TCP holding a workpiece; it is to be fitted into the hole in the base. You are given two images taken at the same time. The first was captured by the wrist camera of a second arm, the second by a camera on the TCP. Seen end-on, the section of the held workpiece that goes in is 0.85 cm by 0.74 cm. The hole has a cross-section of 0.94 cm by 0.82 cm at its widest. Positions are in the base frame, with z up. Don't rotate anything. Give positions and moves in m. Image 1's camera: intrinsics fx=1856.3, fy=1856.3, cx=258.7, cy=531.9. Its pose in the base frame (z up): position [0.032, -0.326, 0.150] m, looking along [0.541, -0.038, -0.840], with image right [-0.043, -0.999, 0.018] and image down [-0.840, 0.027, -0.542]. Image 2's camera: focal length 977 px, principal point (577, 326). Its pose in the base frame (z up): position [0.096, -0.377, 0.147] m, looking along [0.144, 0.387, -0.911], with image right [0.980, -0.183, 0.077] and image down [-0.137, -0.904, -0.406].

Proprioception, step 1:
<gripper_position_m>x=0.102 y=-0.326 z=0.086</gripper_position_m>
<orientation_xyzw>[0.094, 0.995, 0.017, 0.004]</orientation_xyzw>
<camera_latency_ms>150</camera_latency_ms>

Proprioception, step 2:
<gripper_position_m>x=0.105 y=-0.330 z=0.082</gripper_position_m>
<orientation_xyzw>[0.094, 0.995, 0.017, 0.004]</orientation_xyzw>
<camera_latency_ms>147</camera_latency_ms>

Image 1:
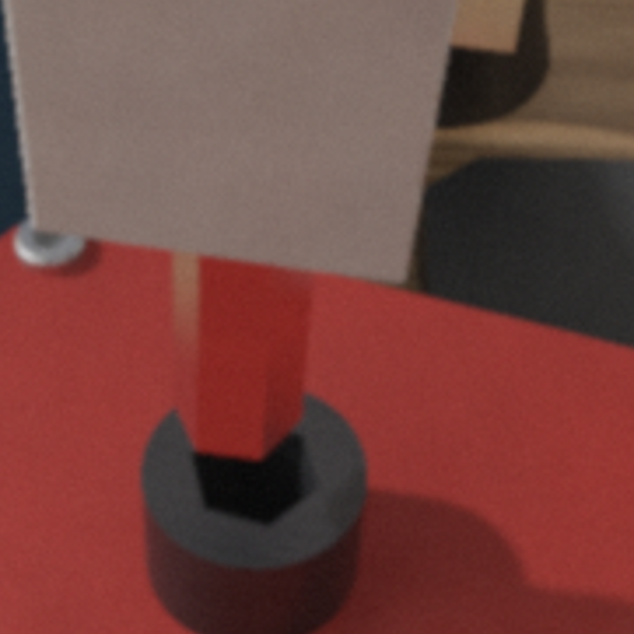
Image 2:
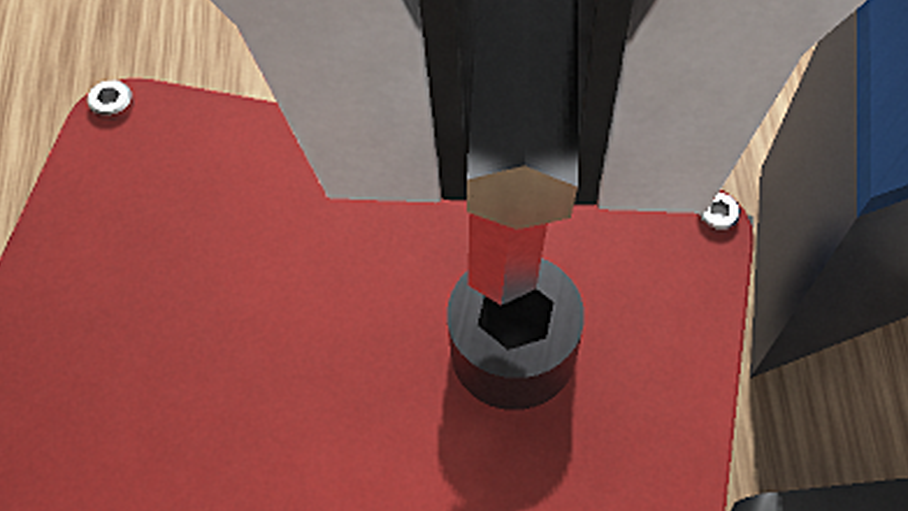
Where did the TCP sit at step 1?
x=0.102 y=-0.326 z=0.086
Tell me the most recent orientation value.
[0.094, 0.995, 0.017, 0.004]
